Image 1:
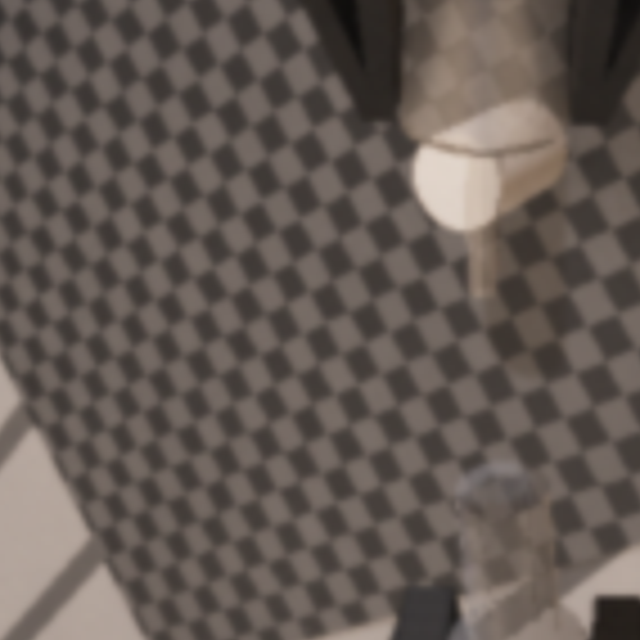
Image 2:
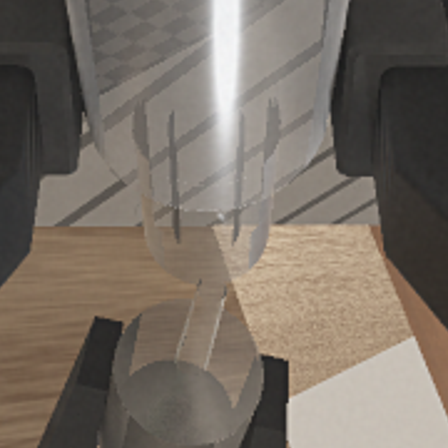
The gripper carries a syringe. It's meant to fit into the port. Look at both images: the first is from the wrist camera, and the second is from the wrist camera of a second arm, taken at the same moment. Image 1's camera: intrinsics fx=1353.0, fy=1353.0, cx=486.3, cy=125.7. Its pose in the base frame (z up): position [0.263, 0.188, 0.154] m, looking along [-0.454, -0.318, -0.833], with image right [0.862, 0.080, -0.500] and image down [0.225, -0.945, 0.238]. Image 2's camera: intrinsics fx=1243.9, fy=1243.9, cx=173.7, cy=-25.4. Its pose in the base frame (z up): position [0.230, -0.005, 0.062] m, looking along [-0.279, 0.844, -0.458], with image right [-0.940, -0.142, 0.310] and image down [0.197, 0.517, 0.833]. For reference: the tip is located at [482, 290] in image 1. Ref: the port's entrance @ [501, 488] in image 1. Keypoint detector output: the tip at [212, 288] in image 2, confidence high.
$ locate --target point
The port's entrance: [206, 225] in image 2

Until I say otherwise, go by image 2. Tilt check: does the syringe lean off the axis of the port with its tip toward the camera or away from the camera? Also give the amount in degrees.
Away, 5°

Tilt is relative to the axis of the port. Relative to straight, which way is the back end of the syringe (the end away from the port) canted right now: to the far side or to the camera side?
Camera side

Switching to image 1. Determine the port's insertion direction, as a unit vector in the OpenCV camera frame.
[0.09, 0.94, 0.34]

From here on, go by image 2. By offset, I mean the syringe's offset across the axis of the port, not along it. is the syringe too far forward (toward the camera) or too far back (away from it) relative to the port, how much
too far back, 3 mm

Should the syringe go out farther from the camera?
No

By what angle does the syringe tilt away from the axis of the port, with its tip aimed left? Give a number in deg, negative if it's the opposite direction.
-7

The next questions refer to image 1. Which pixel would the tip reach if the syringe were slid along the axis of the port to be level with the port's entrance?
[501, 472]

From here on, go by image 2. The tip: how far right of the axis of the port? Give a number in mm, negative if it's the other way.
1

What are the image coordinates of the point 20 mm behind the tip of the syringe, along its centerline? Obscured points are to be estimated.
[190, 363]

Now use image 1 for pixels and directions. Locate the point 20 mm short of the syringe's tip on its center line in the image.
[484, 132]

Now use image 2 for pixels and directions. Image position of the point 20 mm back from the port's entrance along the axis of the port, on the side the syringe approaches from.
[206, 304]

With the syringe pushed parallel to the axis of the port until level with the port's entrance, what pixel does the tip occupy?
[213, 190]

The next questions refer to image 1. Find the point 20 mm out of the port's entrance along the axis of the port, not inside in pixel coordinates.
[485, 337]

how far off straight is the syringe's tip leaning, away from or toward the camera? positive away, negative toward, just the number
+7°

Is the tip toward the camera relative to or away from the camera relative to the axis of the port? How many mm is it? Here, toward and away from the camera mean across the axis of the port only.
Away, 3 mm

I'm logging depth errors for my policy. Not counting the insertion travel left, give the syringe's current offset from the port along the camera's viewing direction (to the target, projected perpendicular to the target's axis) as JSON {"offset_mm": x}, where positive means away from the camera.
{"offset_mm": 3}
